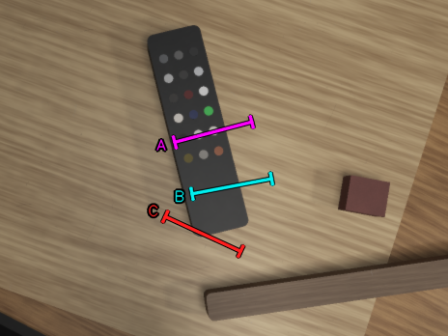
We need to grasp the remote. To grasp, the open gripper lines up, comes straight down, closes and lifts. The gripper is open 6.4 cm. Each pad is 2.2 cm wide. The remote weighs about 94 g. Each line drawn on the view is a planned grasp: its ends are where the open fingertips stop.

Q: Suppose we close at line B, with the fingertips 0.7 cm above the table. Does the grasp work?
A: No.
